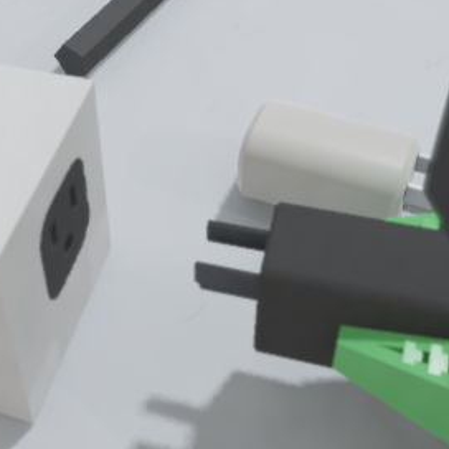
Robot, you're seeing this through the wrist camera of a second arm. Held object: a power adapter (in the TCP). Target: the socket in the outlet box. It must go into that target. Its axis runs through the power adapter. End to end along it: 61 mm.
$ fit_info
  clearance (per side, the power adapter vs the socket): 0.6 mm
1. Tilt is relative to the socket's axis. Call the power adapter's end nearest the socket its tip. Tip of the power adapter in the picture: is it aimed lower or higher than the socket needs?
lower
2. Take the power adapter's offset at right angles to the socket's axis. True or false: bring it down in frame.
False
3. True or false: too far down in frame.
True
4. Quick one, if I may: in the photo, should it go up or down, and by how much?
Up, 1 mm
